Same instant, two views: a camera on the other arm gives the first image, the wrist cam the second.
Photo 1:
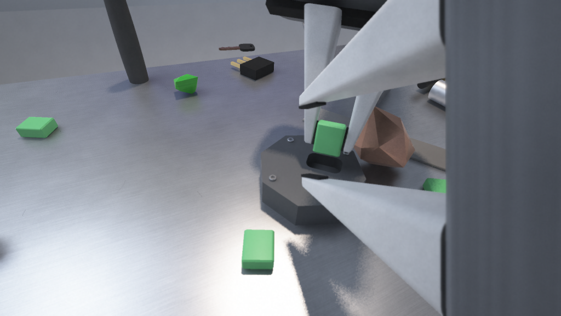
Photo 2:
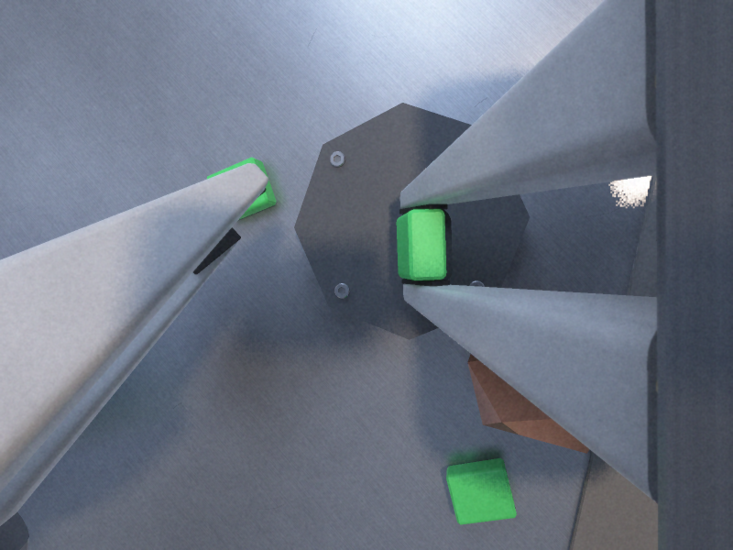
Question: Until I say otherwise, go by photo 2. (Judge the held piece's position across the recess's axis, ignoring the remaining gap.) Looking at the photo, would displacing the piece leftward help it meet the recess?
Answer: No

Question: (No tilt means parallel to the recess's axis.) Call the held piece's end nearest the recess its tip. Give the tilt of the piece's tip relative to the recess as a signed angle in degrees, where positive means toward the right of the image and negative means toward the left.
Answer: -17°

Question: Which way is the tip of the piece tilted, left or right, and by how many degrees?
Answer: Left, 17 degrees

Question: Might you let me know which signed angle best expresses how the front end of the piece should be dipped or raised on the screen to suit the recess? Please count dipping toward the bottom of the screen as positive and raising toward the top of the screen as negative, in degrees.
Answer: -2°

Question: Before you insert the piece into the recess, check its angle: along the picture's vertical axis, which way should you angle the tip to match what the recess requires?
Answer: Up

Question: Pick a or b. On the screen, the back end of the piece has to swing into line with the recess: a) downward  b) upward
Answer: a
